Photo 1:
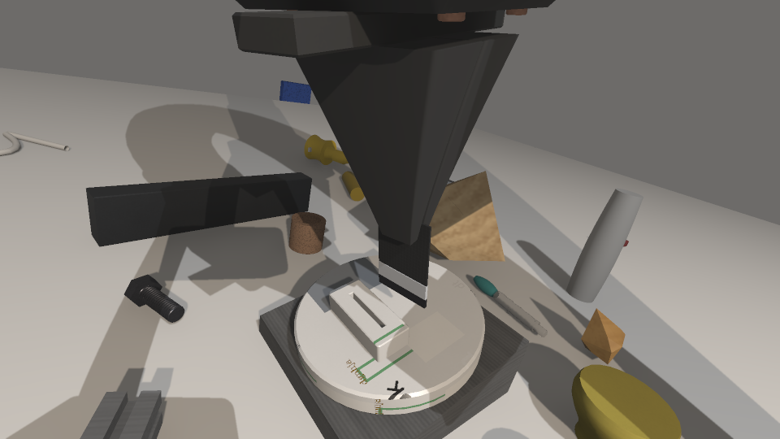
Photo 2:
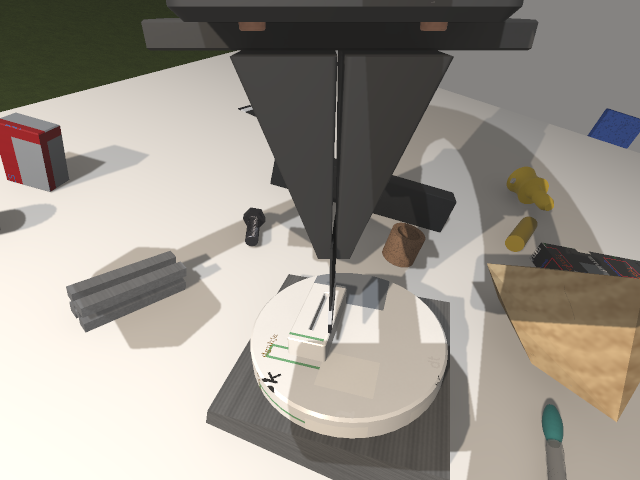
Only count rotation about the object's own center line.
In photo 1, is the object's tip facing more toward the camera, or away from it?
away
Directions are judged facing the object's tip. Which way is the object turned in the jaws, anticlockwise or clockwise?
anticlockwise
